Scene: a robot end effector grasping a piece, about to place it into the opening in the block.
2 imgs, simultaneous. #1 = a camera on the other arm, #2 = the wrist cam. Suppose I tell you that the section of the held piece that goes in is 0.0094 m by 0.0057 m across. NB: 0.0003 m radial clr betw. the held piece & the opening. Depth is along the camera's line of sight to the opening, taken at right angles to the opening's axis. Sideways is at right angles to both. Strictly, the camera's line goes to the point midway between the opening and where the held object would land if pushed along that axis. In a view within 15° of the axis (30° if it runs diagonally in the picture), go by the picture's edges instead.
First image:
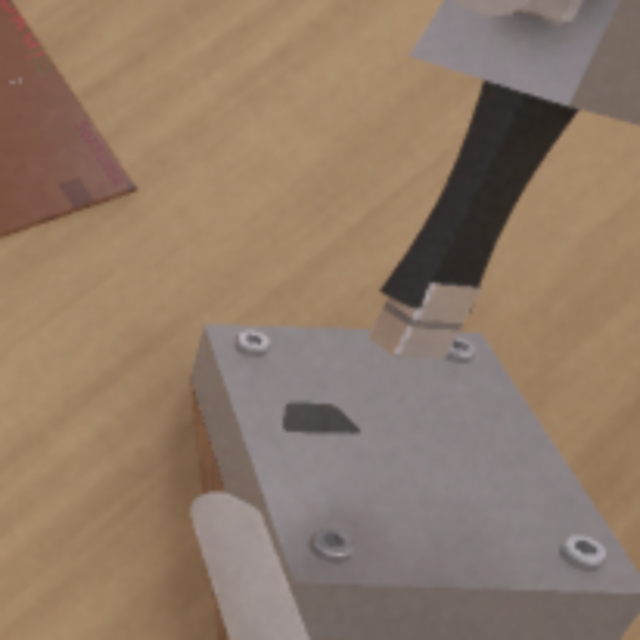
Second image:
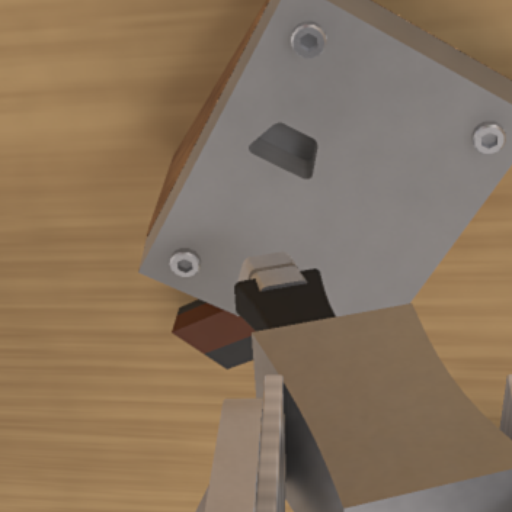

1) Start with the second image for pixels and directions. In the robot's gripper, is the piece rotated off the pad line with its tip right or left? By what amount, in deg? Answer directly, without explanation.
18 degrees left
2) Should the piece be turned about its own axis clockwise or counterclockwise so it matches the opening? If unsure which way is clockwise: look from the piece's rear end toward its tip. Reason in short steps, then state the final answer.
Across its tip, its midline runs from [232, 278] to [299, 266]
Matched to the opening, that would run from [235, 262] to [296, 282]
So it's rolled about 29° counterclockwise
So: clockwise
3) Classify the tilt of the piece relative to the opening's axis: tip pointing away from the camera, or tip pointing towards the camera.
away
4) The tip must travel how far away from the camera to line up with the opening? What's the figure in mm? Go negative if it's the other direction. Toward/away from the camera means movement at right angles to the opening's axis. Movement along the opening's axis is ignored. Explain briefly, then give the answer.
The second image: tip at [266, 272], opening at [288, 148]
The first image: tip at [401, 348], opening at [316, 417]
Let g be the gap along the axis, d the offset away from the second image's camera, and s the offset to the right in the second image
s ≈ -1.8 mm
In the second image it looks 16.3 mm out along the axis: 0.46 g + 0.89 d + 0.01 s = 16.3
In the first image it looks 10.1 mm out along the axis: 0.82 g - 0.37 d + 0.44 s = 10.1
Solving: g = 17.5 mm, d = 9.3 mm
So: -9.3
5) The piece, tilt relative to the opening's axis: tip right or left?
left
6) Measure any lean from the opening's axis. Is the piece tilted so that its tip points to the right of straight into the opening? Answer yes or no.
no
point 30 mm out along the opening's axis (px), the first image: [393, 208]
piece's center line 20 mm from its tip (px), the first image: [490, 176]
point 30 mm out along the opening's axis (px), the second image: [281, 267]
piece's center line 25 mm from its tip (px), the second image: [324, 369]
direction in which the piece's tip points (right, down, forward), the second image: [-0.34, -0.54, 0.77]
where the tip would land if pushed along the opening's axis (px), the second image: [271, 205]
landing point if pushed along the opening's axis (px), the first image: [353, 465]
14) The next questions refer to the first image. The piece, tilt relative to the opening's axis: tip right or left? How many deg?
5 degrees left
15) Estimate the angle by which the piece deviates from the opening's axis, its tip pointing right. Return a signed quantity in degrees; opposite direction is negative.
-5
